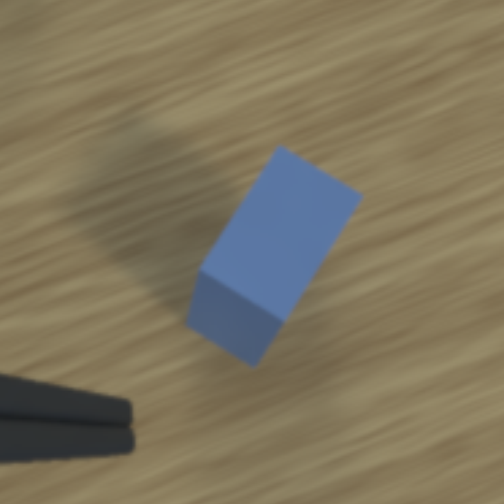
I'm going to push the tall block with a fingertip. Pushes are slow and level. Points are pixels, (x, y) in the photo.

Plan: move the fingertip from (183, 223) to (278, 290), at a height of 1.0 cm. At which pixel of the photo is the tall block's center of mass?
(265, 266)

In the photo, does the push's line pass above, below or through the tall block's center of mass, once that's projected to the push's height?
Above it

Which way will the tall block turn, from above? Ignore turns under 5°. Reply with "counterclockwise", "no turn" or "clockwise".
clockwise
